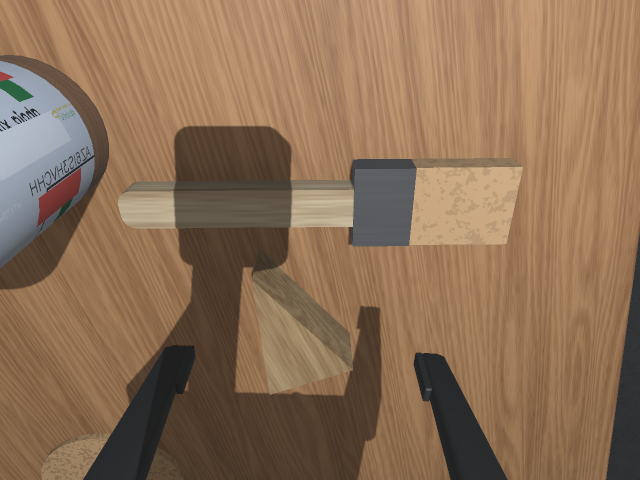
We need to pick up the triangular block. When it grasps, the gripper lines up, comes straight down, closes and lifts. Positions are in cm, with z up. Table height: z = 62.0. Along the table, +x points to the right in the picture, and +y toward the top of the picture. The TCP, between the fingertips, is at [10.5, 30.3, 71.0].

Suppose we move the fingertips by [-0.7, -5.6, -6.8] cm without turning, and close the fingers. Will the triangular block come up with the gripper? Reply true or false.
true

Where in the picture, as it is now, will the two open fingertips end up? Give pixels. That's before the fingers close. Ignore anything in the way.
[229, 342] and [363, 346]

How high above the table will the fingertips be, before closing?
2.3 cm
